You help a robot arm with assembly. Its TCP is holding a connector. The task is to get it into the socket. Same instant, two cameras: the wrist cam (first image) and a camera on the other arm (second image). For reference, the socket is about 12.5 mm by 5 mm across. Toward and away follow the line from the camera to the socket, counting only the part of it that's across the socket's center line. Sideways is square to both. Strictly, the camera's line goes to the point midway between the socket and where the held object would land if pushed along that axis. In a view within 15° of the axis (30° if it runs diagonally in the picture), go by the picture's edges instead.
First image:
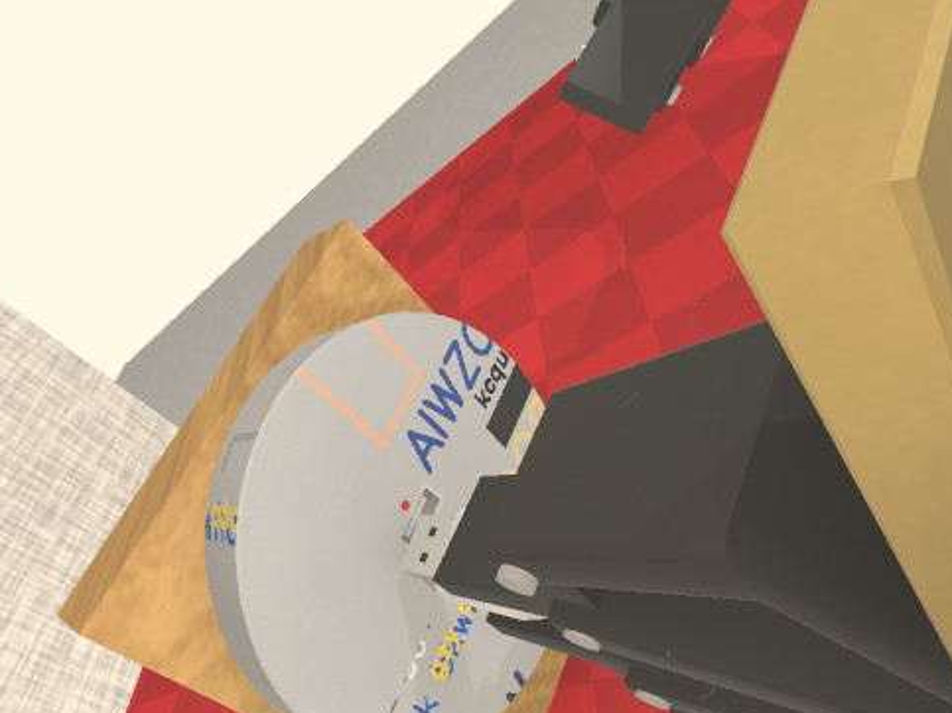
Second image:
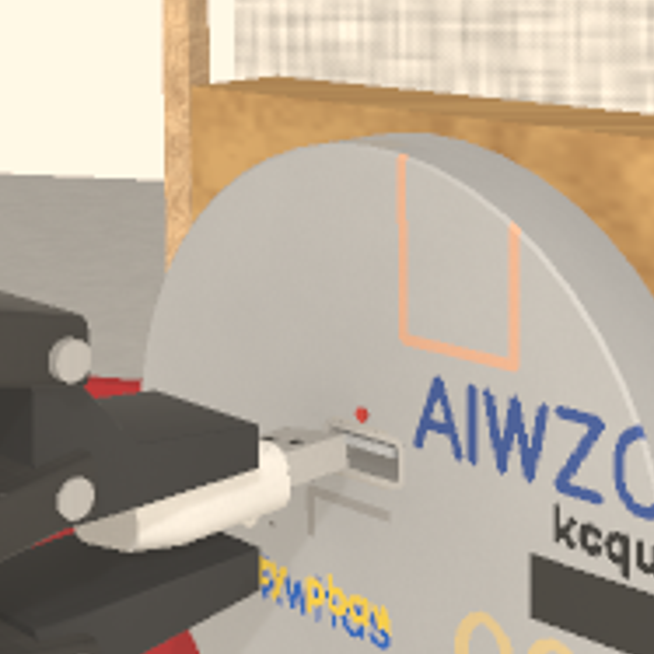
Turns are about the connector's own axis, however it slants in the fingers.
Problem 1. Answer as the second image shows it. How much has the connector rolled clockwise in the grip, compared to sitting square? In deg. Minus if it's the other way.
-9
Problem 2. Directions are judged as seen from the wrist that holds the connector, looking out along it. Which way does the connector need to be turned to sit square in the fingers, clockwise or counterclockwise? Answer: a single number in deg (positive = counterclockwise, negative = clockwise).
-9
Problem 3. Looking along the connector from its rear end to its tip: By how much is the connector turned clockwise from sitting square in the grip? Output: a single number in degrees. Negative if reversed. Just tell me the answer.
-9
